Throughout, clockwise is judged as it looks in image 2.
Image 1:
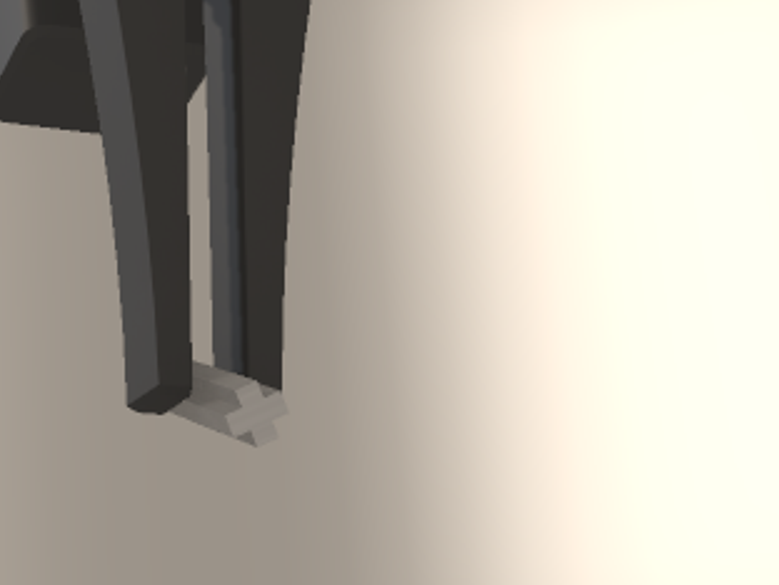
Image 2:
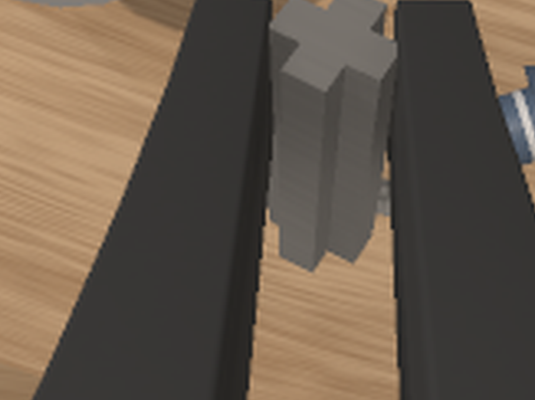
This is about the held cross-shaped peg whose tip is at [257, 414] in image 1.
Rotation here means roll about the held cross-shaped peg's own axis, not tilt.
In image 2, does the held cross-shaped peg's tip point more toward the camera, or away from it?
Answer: away
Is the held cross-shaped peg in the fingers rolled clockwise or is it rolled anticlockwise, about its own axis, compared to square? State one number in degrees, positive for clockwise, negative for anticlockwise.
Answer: 28
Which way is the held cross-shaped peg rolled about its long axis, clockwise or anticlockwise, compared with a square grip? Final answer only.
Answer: clockwise
